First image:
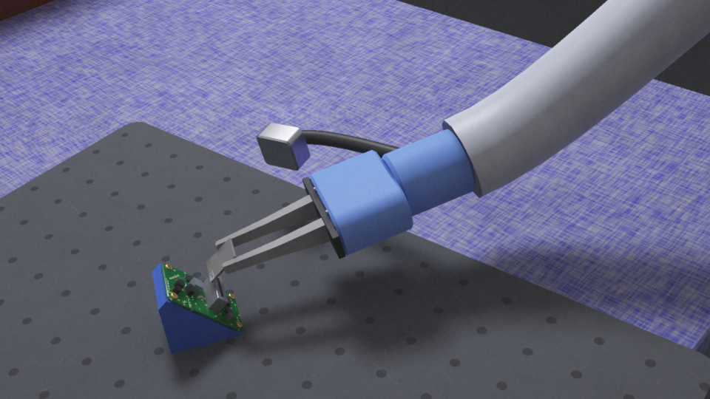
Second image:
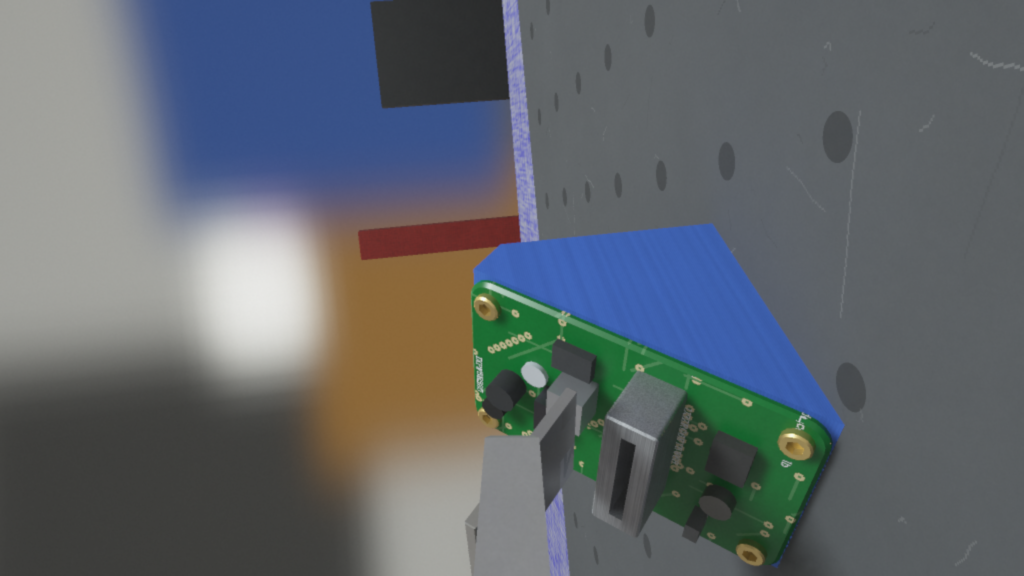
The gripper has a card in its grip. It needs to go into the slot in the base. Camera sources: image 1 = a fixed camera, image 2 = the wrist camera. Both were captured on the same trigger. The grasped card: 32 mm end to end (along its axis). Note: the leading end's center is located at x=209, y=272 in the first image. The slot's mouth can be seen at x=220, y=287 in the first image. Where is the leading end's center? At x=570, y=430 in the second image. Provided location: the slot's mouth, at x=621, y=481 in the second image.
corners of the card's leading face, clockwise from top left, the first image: x=205, y=263, x=207, y=264, x=212, y=283, x=210, y=282
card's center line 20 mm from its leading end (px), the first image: x=224, y=256
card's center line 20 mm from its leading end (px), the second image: x=513, y=509
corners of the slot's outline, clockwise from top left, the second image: x=621, y=438, x=636, y=445, x=621, y=520, x=608, y=513
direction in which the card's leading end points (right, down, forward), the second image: [0.54, -0.56, 0.62]
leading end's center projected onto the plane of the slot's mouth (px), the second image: x=575, y=424
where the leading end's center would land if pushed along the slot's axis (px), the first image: x=207, y=274
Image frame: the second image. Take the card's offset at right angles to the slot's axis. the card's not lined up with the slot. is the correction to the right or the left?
to the right
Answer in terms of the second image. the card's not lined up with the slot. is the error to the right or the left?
to the left
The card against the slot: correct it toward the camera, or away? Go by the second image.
away
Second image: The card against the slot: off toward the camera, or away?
toward the camera
